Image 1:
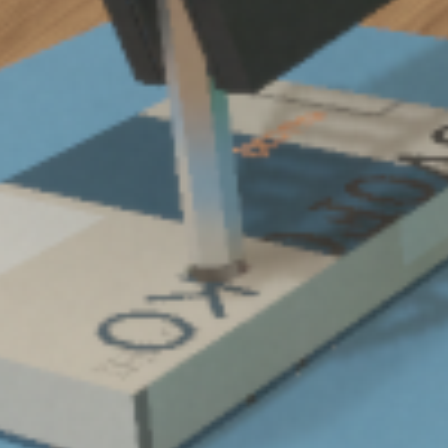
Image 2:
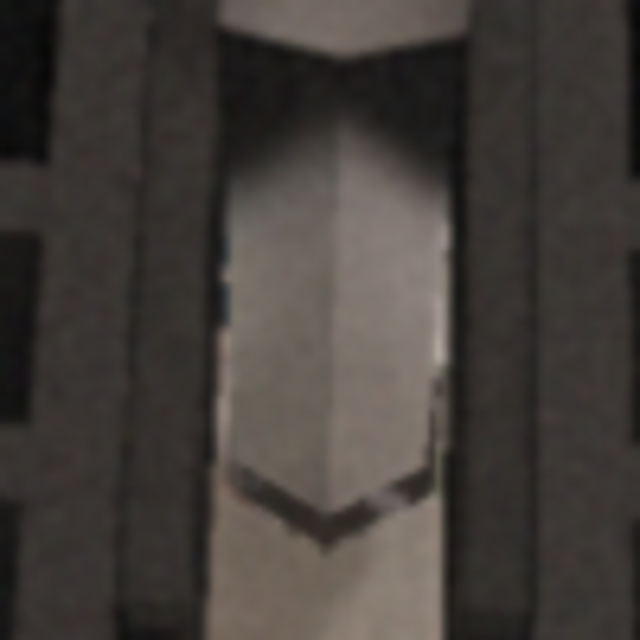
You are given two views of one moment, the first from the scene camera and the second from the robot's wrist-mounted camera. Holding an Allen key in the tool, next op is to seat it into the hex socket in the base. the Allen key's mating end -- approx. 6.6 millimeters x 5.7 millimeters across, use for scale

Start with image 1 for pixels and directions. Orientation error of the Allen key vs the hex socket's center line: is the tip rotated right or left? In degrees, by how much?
right, 2.1 deg
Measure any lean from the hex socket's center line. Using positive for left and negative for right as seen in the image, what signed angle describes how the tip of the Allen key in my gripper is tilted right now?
-2.1°
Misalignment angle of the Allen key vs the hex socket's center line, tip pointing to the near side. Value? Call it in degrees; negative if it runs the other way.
1.8
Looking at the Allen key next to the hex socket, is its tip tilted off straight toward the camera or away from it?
Its tip is tilted off toward the camera.
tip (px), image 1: (217, 259)
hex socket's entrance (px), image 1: (218, 268)
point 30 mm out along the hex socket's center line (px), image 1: (198, 20)
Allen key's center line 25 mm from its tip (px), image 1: (192, 51)
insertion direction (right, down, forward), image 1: [0.05, 0.94, 0.35]
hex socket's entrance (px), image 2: (332, 428)
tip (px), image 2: (331, 414)
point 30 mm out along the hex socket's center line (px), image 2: (286, 50)
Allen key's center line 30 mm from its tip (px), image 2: (343, 35)
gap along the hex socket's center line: 0.12 cm
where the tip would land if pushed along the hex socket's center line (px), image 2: (332, 426)
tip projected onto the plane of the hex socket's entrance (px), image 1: (218, 269)
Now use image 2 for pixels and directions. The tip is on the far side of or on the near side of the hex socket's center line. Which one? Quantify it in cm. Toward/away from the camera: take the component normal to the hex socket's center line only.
far side, 0.01 cm
